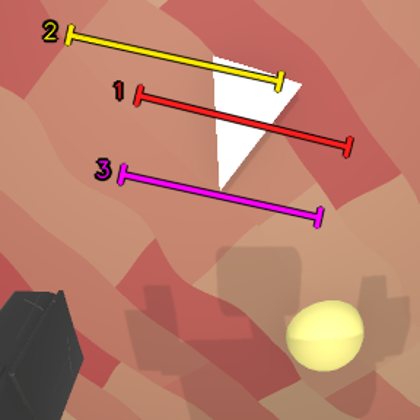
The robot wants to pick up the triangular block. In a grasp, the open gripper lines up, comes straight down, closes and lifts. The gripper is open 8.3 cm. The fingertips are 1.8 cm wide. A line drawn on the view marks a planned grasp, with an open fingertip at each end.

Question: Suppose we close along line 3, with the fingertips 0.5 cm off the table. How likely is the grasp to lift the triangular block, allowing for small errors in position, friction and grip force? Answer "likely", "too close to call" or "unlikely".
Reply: likely
